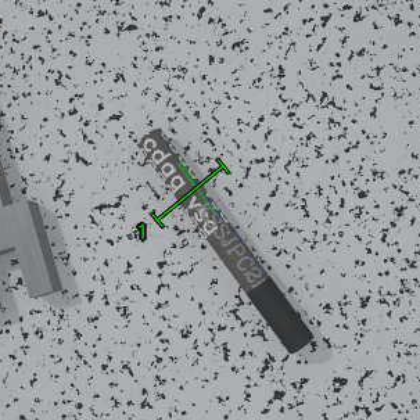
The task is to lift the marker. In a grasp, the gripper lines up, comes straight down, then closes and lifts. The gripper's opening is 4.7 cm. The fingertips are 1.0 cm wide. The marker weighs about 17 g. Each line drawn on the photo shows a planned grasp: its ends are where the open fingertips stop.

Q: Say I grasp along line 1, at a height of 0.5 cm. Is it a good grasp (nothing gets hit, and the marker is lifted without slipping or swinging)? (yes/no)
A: yes
